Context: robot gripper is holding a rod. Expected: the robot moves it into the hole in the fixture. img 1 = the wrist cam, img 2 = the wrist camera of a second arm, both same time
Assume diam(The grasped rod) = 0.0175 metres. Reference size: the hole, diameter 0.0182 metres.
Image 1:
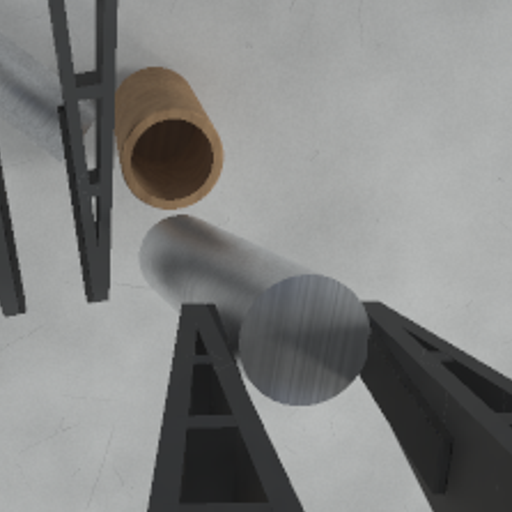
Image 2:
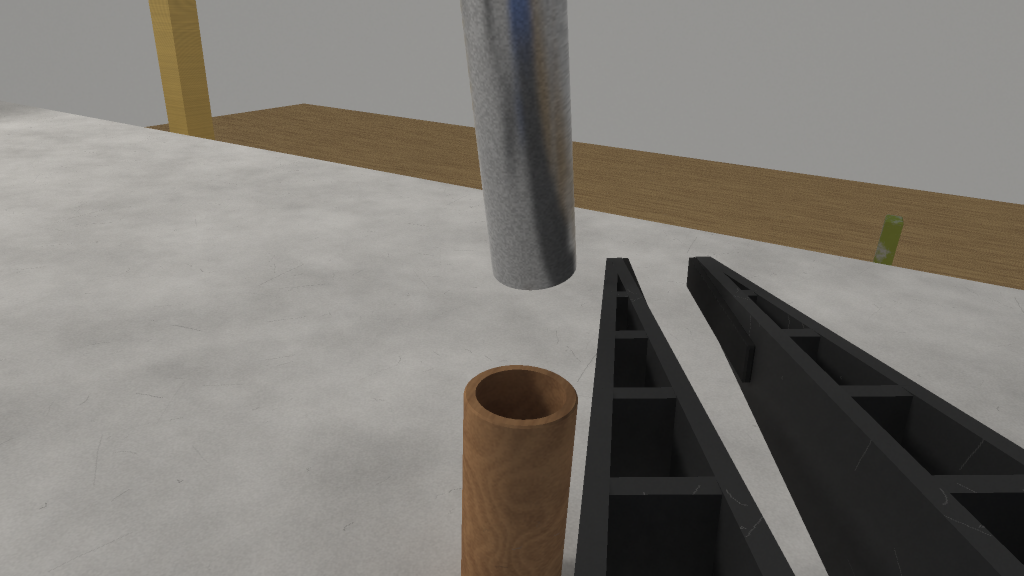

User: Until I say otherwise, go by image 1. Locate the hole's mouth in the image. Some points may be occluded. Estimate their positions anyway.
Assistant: [172, 160]
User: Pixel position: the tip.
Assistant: [180, 256]
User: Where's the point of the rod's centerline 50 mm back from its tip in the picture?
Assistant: [243, 299]
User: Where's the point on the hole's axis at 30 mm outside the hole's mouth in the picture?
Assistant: [186, 198]
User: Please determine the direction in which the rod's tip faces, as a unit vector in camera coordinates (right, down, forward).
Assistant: [-0.08, -0.22, 0.97]
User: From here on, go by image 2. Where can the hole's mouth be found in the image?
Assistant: [520, 393]
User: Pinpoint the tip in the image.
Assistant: [534, 266]
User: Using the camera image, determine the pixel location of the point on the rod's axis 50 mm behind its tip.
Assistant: [514, 9]
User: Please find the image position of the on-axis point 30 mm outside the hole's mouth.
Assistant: [528, 251]
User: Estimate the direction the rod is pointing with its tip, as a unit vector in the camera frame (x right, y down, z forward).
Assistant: [0.08, 0.82, 0.56]
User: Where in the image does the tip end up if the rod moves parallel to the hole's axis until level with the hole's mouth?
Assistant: [528, 356]
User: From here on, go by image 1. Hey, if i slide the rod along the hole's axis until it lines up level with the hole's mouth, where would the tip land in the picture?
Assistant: [171, 225]
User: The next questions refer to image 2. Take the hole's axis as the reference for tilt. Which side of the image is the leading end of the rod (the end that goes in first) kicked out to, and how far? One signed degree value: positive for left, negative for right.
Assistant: -7°
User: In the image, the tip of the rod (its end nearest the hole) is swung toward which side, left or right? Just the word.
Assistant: right
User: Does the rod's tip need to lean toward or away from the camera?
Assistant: It needs to lean toward the camera.
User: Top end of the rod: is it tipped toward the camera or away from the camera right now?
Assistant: toward
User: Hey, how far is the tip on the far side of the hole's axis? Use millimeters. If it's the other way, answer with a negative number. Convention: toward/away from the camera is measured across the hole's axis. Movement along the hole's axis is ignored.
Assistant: 14.8
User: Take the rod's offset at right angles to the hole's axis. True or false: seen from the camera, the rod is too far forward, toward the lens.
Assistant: False
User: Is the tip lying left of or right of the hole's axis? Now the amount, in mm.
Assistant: Right, 1.2 mm
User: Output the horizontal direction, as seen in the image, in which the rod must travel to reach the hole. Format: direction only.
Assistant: left
